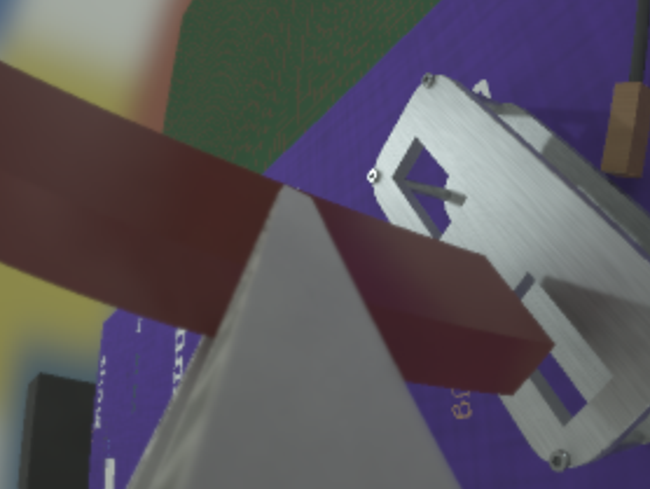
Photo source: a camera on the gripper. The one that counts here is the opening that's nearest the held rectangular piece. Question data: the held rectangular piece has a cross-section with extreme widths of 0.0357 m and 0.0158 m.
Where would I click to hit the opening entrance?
(546, 346)
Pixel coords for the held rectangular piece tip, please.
(502, 322)
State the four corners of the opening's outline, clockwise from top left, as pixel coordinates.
(528, 271), (613, 376), (563, 427), (489, 320)
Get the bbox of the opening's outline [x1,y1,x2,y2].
[489, 271, 613, 427]
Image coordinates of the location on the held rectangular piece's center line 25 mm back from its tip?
(422, 303)
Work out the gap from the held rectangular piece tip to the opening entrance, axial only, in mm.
11.0 mm
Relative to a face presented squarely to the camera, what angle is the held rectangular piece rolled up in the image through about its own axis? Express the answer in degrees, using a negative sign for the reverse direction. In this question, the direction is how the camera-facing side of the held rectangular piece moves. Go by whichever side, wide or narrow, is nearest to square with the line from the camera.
-31
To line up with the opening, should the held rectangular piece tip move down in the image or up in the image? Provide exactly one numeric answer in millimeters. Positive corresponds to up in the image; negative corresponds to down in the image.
-6.0
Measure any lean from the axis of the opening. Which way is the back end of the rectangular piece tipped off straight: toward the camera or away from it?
The back end is tipped away from the camera.
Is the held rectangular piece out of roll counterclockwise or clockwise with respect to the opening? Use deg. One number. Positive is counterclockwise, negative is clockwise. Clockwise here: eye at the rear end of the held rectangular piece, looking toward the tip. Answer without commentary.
4
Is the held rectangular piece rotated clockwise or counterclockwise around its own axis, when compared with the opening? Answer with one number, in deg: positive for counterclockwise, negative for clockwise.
4
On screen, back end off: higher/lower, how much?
Higher, 7°
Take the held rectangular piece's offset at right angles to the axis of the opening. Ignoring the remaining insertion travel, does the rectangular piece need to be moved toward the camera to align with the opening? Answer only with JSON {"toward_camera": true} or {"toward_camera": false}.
{"toward_camera": true}
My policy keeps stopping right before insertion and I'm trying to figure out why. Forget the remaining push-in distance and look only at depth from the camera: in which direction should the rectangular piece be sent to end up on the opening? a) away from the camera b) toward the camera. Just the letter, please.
b
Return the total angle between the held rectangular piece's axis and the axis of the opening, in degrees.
8°
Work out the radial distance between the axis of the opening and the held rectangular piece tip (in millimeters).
8.2 mm
